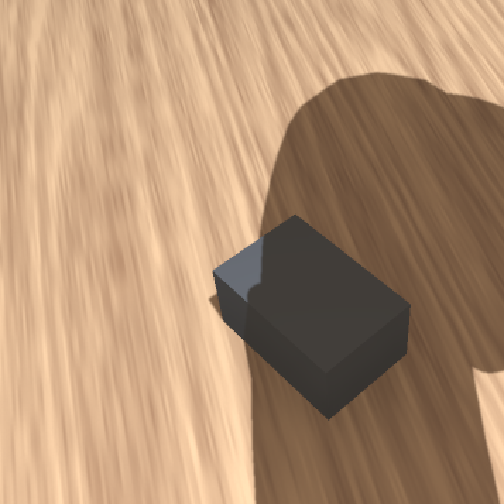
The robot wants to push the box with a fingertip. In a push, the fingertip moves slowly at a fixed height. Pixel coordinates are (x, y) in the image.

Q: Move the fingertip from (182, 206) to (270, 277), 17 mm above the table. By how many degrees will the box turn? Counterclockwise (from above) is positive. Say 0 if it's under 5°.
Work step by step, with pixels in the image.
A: In the image, it goes mostly right.
The center of mass is at (311, 313).
The push's line passes through the center of mass.
Pushing right, through the center of mass, slides it with almost no turn.
Answer: 0
